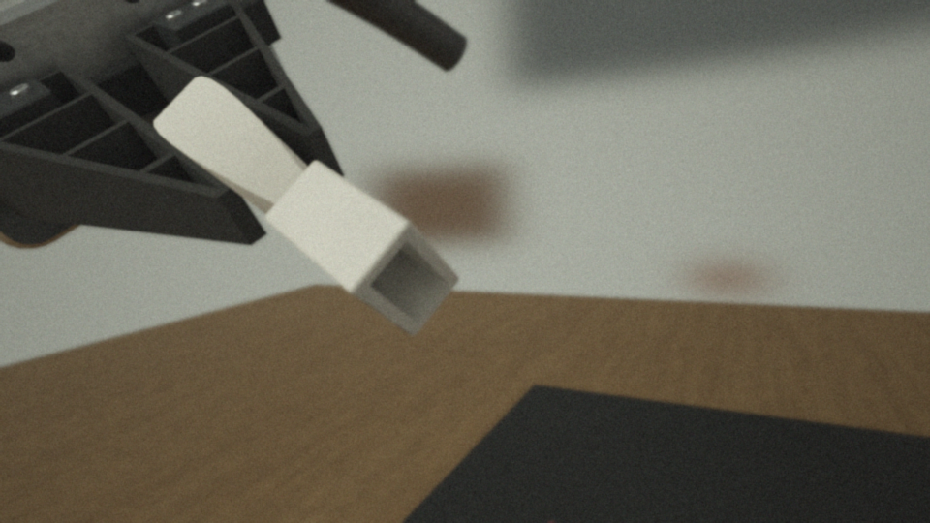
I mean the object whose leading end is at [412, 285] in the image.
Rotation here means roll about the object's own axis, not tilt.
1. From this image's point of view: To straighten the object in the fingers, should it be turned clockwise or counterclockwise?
clockwise
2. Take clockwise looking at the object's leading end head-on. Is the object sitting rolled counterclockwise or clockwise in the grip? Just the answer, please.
counterclockwise
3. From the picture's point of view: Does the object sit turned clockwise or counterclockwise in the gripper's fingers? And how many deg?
counterclockwise, 18°
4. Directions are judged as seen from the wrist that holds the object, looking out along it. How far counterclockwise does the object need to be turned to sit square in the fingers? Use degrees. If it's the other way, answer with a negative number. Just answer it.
18
